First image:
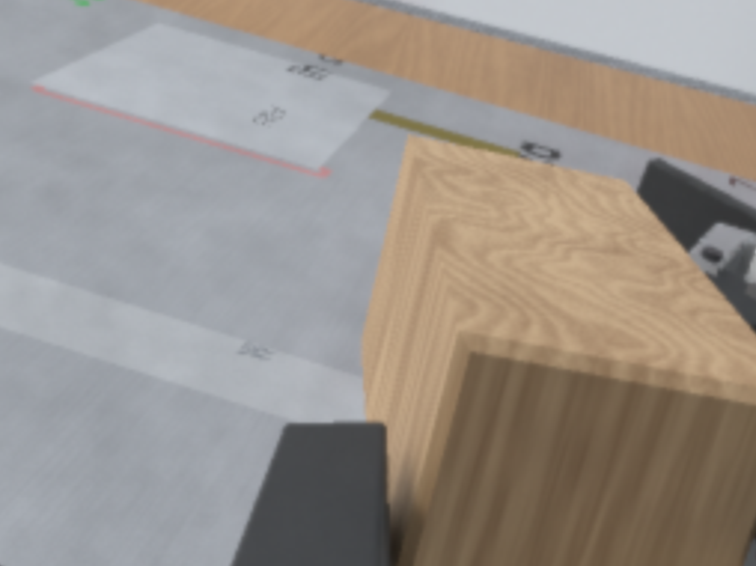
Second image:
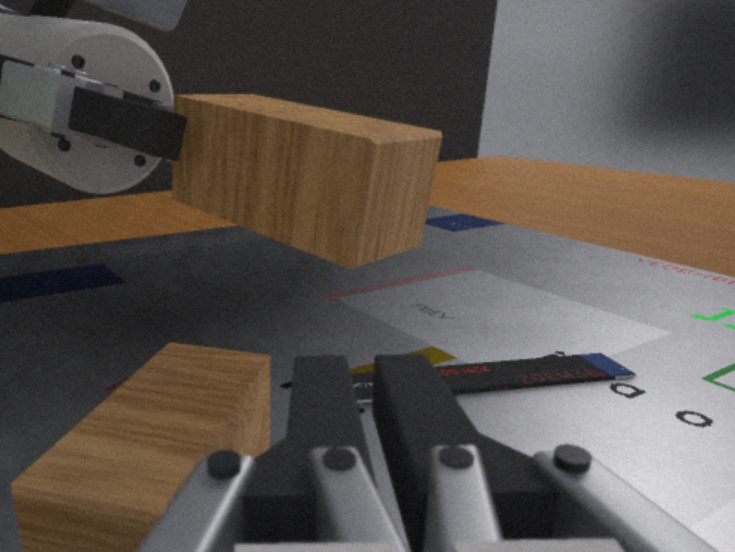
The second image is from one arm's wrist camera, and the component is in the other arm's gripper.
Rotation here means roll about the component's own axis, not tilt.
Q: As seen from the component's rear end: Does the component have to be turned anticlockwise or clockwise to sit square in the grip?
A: Anticlockwise
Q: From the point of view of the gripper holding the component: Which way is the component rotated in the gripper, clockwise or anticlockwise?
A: Clockwise
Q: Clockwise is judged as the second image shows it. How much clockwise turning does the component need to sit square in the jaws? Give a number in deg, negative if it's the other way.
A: 14
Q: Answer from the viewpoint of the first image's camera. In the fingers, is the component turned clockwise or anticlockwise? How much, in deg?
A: 14° clockwise
